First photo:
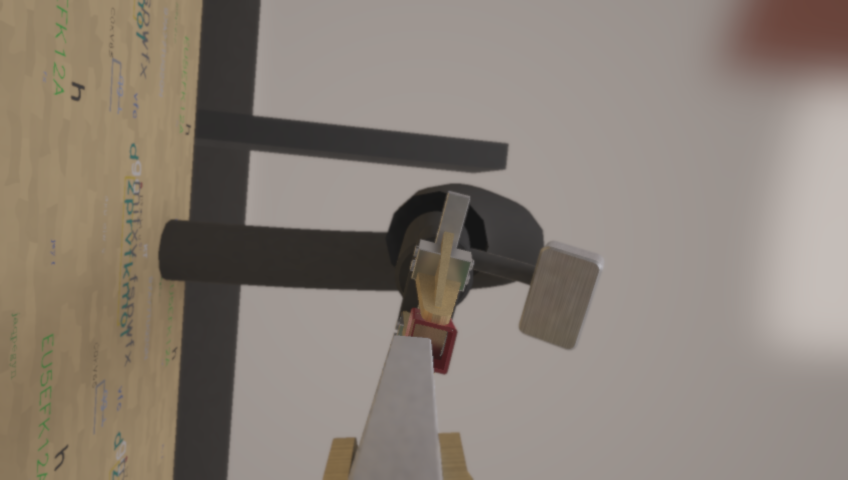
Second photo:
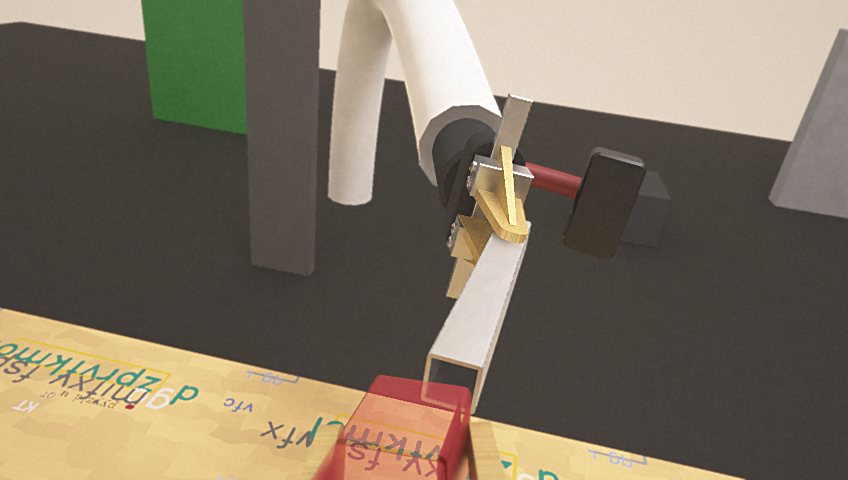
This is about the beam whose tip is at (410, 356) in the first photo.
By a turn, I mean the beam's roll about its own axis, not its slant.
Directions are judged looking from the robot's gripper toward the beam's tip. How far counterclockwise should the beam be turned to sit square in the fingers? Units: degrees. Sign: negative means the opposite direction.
7.3
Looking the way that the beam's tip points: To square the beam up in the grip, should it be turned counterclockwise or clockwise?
counterclockwise
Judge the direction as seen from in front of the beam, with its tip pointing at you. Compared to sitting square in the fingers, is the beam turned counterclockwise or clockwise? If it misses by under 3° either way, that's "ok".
counterclockwise
